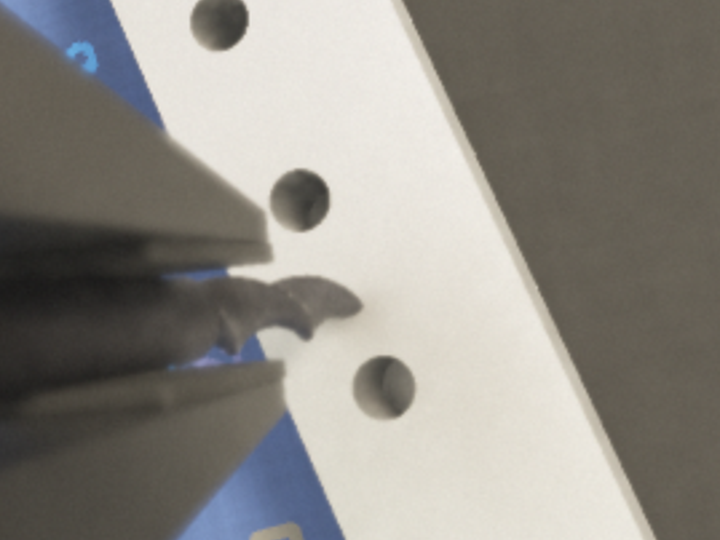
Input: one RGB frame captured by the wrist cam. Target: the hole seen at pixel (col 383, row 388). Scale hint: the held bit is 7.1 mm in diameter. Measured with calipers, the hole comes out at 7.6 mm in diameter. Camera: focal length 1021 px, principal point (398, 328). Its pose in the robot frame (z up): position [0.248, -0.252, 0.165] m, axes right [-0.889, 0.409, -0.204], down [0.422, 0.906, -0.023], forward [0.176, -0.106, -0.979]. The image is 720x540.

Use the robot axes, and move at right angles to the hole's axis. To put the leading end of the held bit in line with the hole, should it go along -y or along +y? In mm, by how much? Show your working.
Move right ≈ 5.3 mm, along [-0.91, 0.42, 0.00]
Move toward the bottom of the picture ≈ 9.4 mm, along [0.42, 0.91, 0.00]
y: 5.3 × 0.42 + 9.4 × 0.91 = 10.8 mm
So: 10.8 mm +y
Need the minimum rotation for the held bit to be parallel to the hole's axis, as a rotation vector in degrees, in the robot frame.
[2, -6, 0]
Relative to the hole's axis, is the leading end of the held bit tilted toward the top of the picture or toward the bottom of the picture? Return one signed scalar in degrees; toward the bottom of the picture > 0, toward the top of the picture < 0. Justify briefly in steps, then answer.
Leading end at (333, 305)
50 mm back along its center line: (79, 331)
If it were straight, that would be at (130, 271)
The difference has a component of 59.0 px toward the bottom of the picture
At about 15.14 px/mm, that's 59.0 / 15.14 = 3.9 mm
Its rear end leans asin(3.9 / 50) = 4° that way, so its leading end points toward the top of the picture
So: -4
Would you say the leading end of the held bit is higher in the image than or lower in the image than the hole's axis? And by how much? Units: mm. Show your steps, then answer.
Leading end at (333, 305), hole at (383, 388)
Gap along the axis ≈ 2.4 mm
Pushed straight in, it lands at (339, 306)
Its miss has a component of 81.8 px toward the top of the picture
Scale that way ≈ 8.69 px/mm
Offset = 81.8 / 8.69 = 9.4 mm
So: 9.4 mm higher
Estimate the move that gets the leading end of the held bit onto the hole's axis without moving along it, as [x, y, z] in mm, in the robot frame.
[-0.8, 10.8, 0.0]
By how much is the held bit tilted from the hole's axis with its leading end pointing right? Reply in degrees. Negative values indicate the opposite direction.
+4
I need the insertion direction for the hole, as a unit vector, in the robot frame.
[0.00, 0.00, -1.00]
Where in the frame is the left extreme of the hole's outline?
(351, 387)
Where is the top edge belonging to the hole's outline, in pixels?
(383, 355)
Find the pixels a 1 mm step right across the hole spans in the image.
8.5
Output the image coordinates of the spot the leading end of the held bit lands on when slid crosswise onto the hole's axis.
(379, 388)
